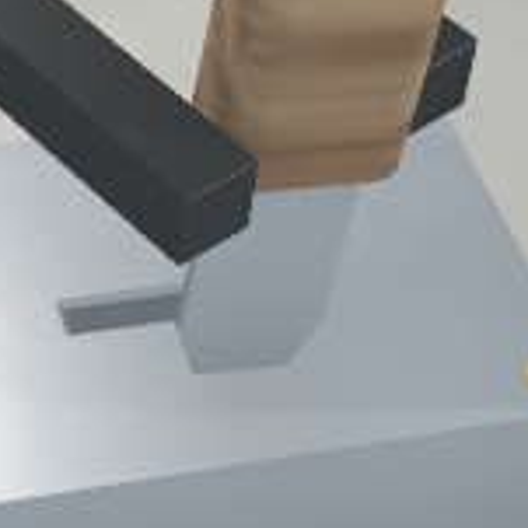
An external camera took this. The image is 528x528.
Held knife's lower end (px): (238, 366)
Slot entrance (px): (145, 305)
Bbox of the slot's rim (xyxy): [63, 282, 227, 330]
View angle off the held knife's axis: 44°
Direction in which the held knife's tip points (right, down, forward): [-0.11, 0.76, 0.64]
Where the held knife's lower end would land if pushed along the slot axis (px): (236, 378)
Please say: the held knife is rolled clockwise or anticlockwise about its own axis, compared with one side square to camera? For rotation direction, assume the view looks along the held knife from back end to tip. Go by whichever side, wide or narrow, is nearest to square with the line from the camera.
Anticlockwise
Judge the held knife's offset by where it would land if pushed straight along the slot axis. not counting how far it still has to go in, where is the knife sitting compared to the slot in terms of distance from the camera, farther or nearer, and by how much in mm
nearer, 9.6 mm
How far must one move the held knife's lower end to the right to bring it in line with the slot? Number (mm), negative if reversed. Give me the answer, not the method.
-12.2
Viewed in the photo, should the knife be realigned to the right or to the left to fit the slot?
Left
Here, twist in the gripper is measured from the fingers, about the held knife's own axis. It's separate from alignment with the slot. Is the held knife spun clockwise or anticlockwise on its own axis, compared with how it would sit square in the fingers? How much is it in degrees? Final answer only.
Clockwise, 26°
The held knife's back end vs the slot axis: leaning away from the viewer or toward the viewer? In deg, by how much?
Away, 1°
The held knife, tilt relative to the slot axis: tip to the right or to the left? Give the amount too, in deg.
Left, 3°
